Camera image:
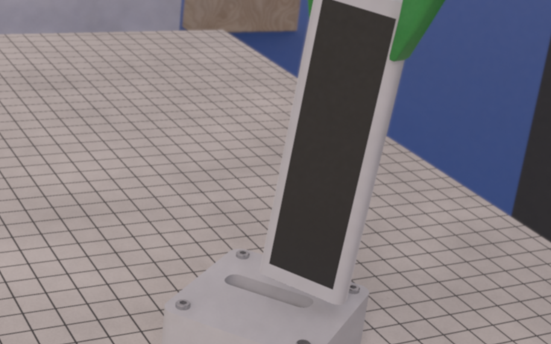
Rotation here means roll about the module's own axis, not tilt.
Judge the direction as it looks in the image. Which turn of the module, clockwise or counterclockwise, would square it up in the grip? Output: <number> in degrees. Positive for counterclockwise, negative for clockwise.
-19

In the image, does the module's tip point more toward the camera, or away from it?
Away

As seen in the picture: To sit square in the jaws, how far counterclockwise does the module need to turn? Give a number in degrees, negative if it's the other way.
-19

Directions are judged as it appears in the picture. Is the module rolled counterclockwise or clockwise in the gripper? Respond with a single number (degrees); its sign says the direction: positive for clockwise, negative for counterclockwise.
-19

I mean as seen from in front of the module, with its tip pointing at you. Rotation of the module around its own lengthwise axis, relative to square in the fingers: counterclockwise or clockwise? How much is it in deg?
19 deg clockwise
